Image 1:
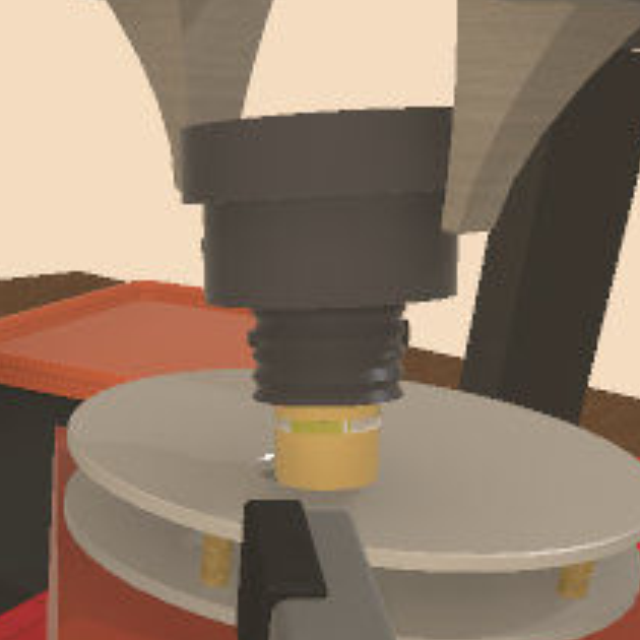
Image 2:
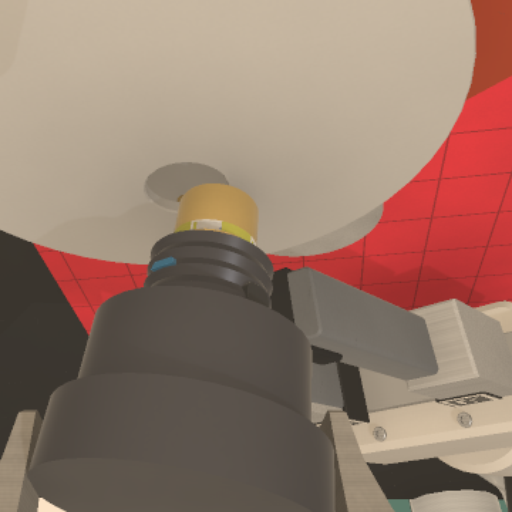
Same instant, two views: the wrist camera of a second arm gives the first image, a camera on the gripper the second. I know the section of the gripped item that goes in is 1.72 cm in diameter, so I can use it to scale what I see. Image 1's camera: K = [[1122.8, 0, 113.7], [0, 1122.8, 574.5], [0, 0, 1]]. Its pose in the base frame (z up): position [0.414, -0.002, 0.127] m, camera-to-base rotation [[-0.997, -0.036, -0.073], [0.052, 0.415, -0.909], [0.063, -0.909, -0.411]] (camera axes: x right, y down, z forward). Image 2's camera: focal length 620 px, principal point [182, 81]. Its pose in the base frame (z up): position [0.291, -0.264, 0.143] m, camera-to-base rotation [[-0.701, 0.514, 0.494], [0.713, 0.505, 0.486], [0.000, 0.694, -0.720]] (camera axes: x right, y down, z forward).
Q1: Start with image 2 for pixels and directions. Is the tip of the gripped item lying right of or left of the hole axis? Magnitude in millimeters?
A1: 6.9 mm right
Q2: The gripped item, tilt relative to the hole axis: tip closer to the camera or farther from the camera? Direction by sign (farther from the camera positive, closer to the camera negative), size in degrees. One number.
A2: 1
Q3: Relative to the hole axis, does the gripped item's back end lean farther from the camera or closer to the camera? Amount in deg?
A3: 1° closer
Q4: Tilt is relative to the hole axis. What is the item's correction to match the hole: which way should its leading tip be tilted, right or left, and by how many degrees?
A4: Left, 9 degrees
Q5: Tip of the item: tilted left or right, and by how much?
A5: Right by 9°
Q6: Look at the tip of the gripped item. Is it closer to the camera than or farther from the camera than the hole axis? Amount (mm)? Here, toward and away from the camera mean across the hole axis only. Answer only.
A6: 4.7 mm farther
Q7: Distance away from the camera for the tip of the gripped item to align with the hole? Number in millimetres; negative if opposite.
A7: -4.7
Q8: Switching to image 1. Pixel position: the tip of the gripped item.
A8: [326, 478]
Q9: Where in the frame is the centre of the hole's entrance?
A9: [304, 470]
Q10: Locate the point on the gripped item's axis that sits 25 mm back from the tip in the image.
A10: [327, 328]
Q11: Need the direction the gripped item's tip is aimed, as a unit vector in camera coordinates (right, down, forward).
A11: [0.05, 0.95, 0.30]
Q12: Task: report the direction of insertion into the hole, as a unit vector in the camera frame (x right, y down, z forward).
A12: [-0.06, 0.91, 0.41]
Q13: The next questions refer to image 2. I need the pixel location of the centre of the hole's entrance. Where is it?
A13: [186, 189]
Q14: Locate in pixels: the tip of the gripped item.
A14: [219, 207]
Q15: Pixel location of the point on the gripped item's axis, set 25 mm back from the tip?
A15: [204, 317]
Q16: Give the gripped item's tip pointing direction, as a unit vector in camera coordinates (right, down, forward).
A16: [0.16, -0.68, 0.72]
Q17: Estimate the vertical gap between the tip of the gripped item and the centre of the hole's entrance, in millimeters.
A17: 1.4
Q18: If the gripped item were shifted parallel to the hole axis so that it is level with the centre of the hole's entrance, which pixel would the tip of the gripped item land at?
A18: [219, 201]
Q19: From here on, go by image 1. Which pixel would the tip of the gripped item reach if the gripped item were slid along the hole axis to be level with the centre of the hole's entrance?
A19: [325, 486]
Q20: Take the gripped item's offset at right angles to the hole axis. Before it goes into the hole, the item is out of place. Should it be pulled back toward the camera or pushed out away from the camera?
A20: Pushed out
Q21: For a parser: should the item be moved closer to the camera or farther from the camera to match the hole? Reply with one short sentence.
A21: It should be moved farther from the camera.
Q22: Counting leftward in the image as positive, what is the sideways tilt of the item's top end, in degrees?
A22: 7°
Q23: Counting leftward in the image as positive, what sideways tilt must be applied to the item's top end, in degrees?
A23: -7°
